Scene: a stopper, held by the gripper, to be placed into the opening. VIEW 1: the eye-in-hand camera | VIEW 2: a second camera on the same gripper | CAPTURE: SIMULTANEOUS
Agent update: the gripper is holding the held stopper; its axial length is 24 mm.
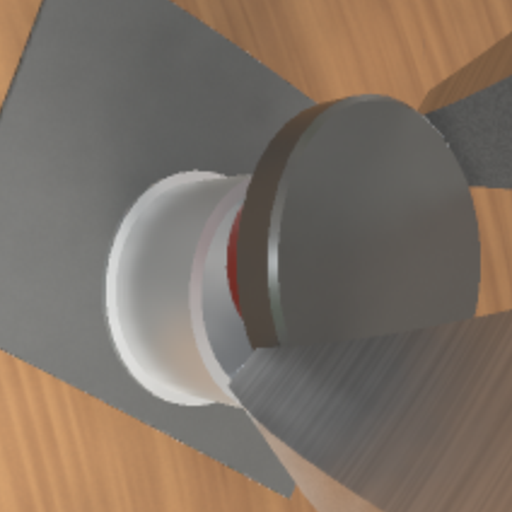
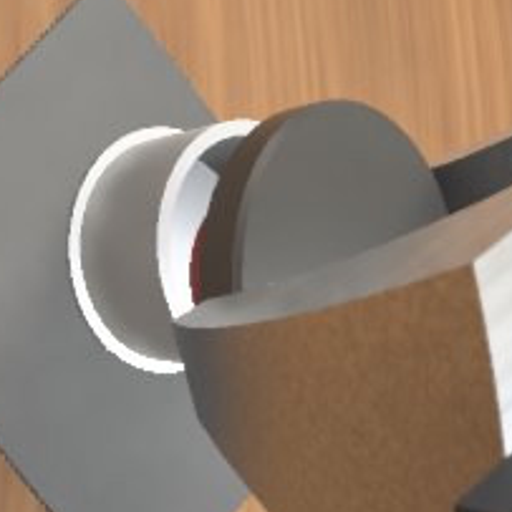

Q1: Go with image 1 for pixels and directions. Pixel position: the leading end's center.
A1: (288, 262)
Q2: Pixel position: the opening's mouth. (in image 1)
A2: (282, 292)
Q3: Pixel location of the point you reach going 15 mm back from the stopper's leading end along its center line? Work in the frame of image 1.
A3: (348, 262)
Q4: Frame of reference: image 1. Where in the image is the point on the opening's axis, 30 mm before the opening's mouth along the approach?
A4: (409, 298)
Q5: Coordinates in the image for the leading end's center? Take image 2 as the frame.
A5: (254, 275)
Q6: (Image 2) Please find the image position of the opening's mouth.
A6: (253, 245)
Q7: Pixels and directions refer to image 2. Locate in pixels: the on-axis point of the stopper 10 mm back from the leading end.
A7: (295, 275)
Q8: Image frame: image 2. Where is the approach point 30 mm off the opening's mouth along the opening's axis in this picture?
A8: (386, 239)
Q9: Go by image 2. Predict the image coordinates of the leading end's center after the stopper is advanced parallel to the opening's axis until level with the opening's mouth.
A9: (246, 275)
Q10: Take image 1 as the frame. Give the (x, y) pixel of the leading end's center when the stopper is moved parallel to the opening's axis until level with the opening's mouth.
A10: (281, 262)
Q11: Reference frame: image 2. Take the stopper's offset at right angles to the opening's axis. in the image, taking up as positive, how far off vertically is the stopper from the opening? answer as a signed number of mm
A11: -4.6 mm
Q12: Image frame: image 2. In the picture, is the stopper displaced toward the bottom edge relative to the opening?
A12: Yes
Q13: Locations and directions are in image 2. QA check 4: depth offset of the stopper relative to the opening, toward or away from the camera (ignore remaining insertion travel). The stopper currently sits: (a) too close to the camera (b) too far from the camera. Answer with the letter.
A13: a
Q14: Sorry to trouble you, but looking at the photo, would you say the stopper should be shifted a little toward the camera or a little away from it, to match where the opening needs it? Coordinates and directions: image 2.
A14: away
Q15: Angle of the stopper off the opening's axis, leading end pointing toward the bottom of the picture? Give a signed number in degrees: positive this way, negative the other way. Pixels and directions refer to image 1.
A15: 0
